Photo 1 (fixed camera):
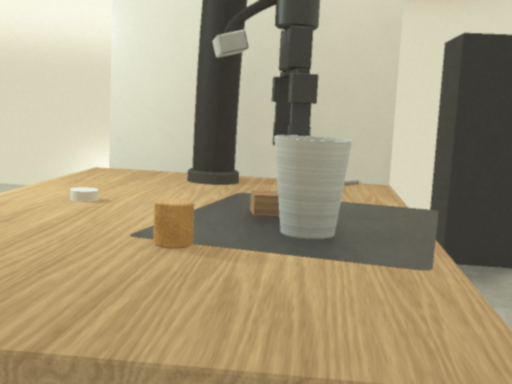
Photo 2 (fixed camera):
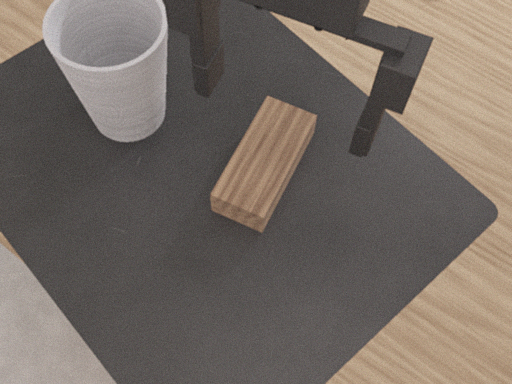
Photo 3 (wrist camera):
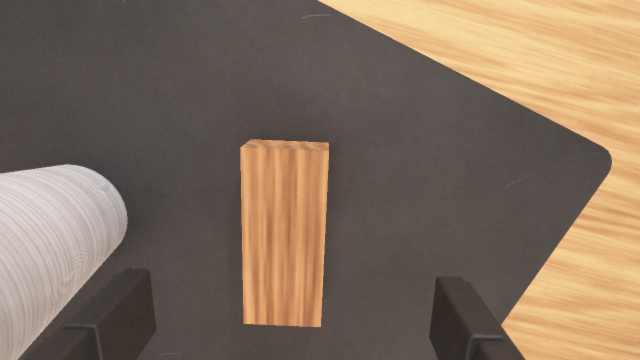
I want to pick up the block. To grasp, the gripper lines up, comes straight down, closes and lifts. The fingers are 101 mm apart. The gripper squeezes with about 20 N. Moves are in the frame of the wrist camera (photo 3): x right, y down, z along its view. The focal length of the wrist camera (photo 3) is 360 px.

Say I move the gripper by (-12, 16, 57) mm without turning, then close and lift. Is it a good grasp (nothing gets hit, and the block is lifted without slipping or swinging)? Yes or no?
No

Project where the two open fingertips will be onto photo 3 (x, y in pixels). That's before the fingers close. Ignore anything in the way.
(181, 294) and (375, 299)

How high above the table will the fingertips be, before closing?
33 mm

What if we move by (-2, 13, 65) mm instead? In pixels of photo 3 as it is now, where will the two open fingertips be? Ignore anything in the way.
(204, 285) and (390, 290)

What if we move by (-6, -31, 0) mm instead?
(137, 215) and (415, 222)

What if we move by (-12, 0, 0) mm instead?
(119, 300) and (397, 308)

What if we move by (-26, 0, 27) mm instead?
(123, 279) and (353, 285)

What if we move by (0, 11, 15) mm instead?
(170, 314) and (420, 321)

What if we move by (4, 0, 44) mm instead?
(204, 270) and (413, 275)
